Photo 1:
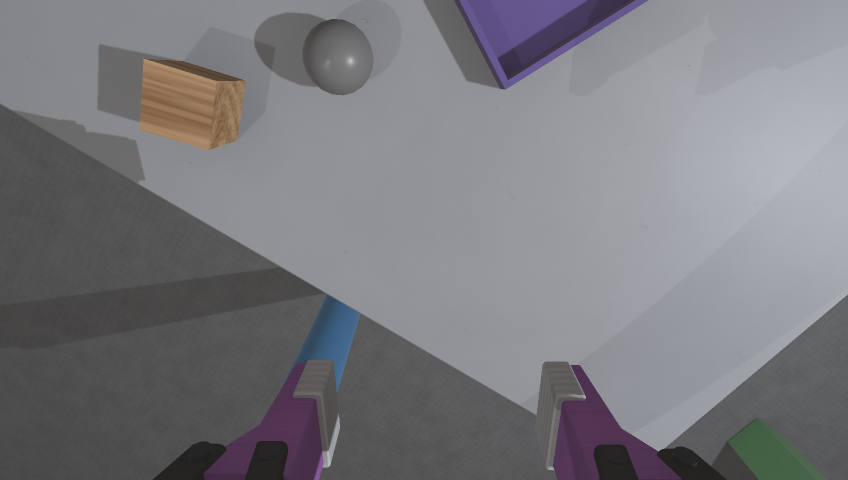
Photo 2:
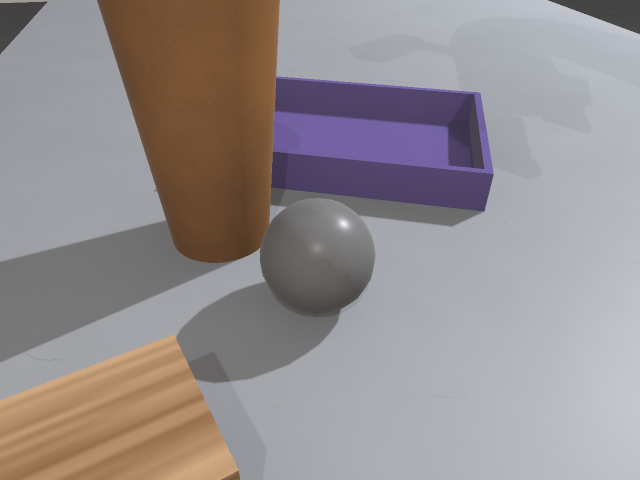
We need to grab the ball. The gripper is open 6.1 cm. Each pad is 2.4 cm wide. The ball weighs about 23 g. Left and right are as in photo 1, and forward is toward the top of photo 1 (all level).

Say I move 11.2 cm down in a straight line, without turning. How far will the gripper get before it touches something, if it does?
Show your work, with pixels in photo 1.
Path of the gripper's tip: (437, 396) to (434, 253)
Height above the table: 19.5 cm to 8.3 cm
Nothing is in the way.
Answer: All the way
